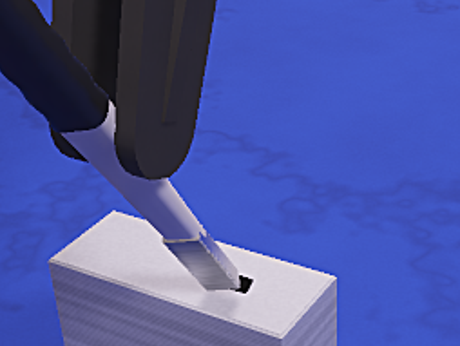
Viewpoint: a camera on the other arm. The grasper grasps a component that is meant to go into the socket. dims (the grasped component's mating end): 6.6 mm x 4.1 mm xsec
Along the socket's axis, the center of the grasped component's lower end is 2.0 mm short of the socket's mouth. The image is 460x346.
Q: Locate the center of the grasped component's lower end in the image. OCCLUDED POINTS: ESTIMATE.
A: [224, 279]
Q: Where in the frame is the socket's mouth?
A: [235, 282]
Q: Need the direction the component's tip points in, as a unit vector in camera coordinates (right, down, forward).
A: [0.29, 0.39, 0.87]
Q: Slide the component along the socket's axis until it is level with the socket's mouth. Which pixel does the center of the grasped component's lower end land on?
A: [224, 288]
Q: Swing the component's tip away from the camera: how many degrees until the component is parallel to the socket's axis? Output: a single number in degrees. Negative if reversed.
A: -28
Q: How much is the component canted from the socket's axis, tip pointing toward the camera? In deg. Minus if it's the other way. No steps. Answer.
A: -28
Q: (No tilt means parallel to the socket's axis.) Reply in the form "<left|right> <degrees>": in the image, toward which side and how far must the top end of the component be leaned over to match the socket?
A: right 18
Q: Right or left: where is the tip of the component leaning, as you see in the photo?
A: right
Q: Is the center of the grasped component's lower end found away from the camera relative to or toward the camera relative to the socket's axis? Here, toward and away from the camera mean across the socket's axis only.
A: toward
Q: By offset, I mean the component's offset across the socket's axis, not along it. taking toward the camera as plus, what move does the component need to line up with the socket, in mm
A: -1.8 mm
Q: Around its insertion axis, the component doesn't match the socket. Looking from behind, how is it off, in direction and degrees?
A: Counter-clockwise by 21°
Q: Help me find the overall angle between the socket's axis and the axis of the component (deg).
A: 33°
